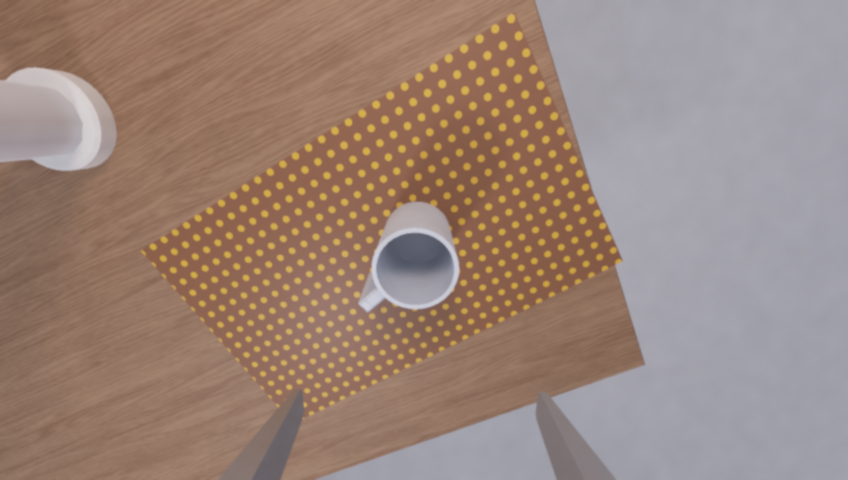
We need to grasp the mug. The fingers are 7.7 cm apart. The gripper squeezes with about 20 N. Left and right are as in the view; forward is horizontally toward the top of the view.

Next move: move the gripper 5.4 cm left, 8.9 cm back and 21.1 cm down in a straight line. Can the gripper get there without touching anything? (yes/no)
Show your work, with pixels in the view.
Path of the gripper's tip: [420, 401] to [367, 314]
Height above the table: 26.7 cm to 5.6 cm
Nothing is in the way.
Answer: yes
